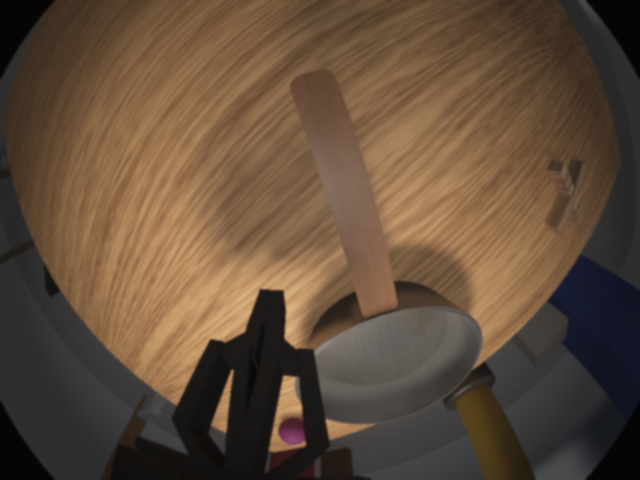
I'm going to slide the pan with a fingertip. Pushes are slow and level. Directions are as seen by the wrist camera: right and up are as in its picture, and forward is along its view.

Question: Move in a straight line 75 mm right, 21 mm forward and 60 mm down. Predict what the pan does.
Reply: It slides along with almost no turn.

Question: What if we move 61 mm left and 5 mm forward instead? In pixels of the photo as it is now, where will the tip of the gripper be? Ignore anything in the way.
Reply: [192, 292]

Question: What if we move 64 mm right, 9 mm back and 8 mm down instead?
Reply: [382, 316]

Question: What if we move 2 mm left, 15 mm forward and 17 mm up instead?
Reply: [273, 269]

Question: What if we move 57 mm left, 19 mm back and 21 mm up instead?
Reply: [174, 266]
